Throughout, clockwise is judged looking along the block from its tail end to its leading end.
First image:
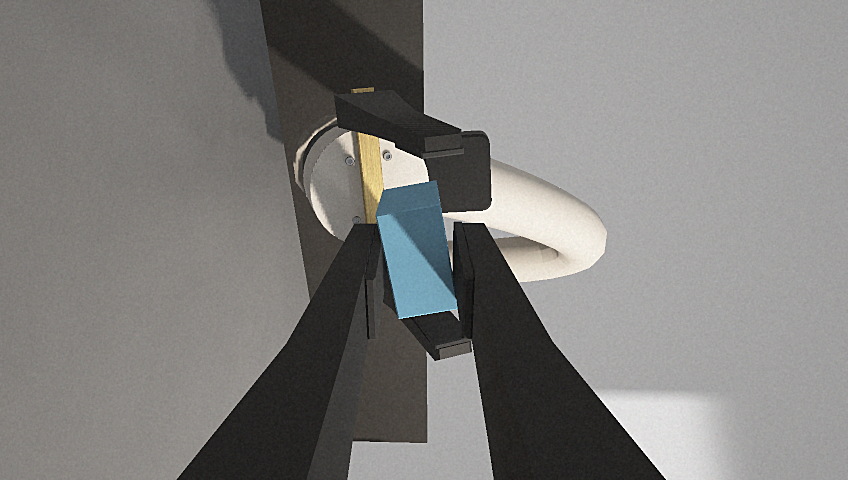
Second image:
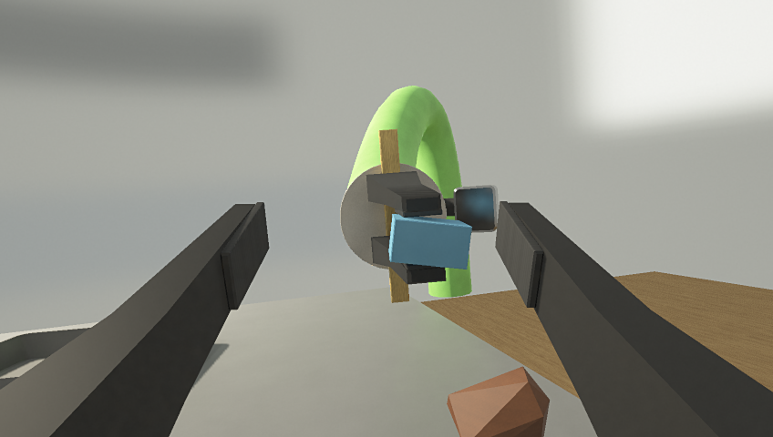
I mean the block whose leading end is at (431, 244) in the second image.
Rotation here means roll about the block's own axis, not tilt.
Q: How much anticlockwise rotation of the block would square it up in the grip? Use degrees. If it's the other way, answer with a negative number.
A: -10
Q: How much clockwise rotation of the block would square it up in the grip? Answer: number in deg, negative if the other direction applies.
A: 10
